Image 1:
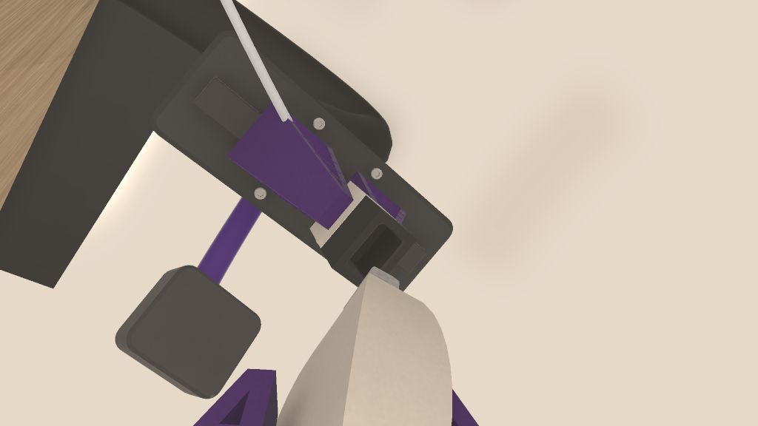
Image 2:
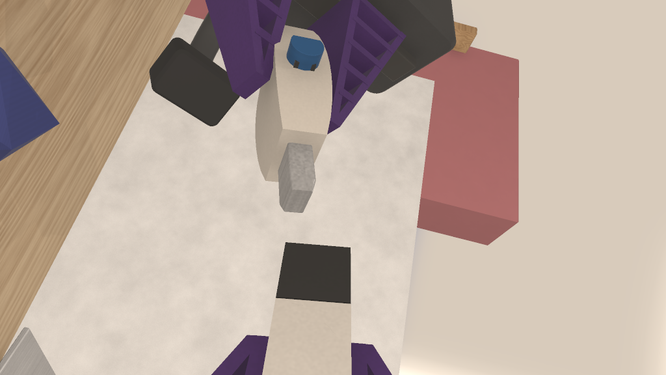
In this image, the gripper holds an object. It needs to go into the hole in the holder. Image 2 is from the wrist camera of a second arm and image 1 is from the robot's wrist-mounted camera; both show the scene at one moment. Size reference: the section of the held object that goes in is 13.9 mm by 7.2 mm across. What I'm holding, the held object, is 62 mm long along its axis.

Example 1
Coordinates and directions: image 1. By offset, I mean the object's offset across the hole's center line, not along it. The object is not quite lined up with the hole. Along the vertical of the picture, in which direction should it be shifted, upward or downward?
Downward

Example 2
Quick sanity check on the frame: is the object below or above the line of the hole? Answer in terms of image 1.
Above

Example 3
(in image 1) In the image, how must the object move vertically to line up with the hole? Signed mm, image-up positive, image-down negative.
-1.0 mm

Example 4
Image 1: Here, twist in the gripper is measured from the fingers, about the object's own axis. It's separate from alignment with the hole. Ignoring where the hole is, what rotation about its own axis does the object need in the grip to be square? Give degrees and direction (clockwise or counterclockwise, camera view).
26° counterclockwise

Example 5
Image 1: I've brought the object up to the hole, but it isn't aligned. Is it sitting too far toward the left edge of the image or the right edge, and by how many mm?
The left edge, 7.9 mm

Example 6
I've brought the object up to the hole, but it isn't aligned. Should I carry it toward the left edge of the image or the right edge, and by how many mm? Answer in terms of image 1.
The right edge, 7.9 mm

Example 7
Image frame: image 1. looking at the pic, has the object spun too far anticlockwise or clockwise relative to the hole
anticlockwise

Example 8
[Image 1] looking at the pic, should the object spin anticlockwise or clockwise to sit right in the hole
clockwise

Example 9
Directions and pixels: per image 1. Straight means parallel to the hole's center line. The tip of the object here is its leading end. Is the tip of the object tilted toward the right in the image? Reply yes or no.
yes

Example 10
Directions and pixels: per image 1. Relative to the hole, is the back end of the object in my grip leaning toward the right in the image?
No

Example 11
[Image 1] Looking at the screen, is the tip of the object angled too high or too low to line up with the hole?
Too high

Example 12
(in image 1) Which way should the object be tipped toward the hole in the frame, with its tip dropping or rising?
dropping
